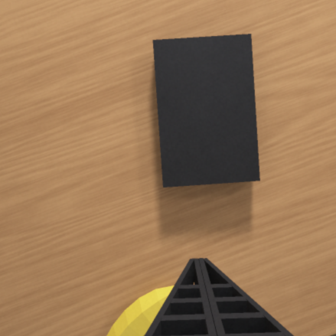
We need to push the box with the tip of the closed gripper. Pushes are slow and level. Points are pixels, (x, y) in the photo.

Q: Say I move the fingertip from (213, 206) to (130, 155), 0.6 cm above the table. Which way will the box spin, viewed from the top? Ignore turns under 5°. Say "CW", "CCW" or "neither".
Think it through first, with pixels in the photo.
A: In the photo, it goes mostly left.
The center of mass is at (205, 113).
The push's line passes below the center of mass.
Pushing left, below the center of mass, turns it clockwise.
Answer: CW
